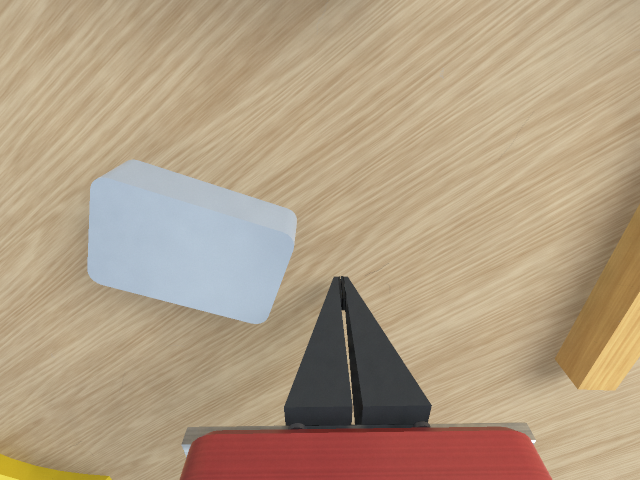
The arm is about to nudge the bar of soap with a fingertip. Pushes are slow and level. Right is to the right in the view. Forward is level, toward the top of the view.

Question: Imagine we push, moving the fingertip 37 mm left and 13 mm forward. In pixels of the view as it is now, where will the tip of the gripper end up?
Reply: (265, 260)

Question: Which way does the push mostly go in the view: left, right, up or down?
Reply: left

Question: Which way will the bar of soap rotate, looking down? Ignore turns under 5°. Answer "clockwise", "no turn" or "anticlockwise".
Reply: no turn
